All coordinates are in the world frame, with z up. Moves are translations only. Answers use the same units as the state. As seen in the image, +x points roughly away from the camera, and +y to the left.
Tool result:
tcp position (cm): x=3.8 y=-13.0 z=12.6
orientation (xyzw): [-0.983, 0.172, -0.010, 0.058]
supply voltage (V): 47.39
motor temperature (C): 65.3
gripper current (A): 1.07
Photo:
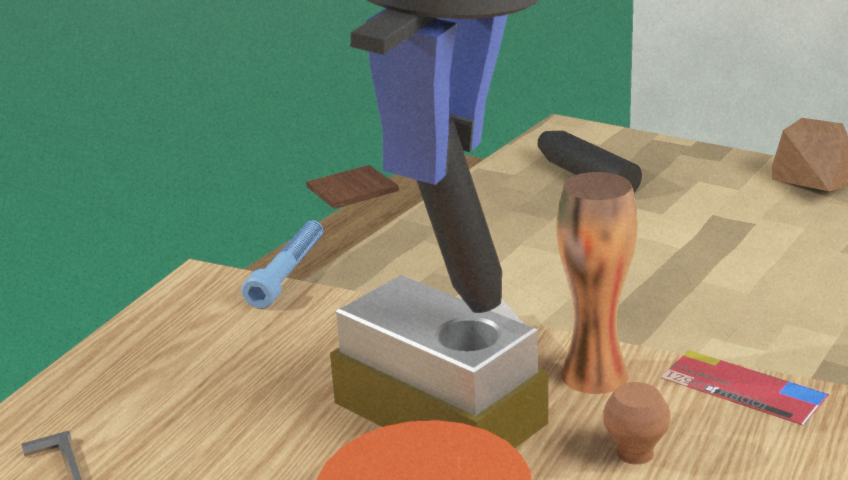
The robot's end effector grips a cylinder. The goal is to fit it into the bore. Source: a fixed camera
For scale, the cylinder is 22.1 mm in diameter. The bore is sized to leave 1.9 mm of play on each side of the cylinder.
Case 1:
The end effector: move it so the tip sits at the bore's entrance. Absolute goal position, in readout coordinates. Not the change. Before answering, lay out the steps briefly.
Now at x=3.8 y=-13.0 z=12.6
Move by x=-0.5 y=0.8 z=-1.1
x: 3.8 - 0.5 = 3.3
y: -13.0 + 0.8 = -12.2
z: 12.6 - 1.1 = 11.5
=> x=3.3 y=-12.2 z=11.5
